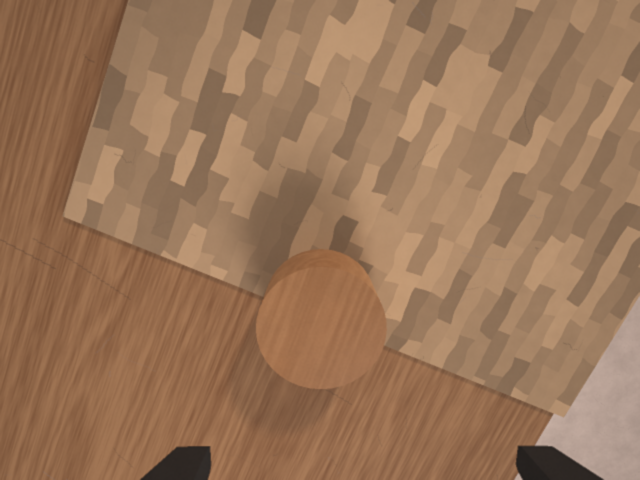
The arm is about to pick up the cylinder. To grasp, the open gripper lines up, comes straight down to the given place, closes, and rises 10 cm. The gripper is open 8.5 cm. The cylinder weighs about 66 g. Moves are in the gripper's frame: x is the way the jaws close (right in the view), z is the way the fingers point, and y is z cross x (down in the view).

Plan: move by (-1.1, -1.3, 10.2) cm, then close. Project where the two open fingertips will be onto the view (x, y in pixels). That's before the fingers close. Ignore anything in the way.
(239, 289) and (401, 290)

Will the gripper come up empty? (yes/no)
no
